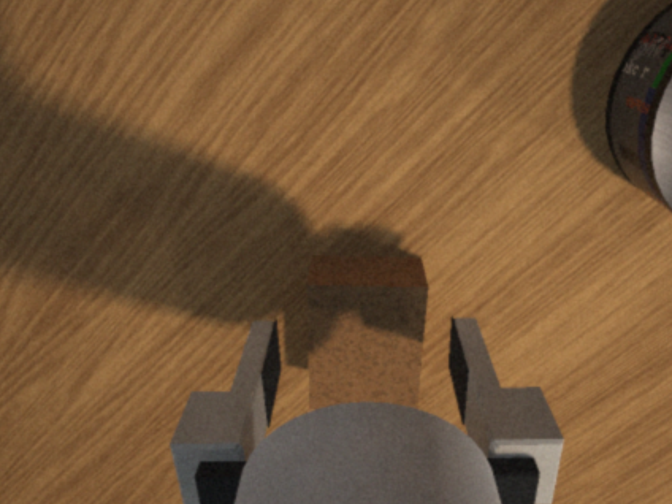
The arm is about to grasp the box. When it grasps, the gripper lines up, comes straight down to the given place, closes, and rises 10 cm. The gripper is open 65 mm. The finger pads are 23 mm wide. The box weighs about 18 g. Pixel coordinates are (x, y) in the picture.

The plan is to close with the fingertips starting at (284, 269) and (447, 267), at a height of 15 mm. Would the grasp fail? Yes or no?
No
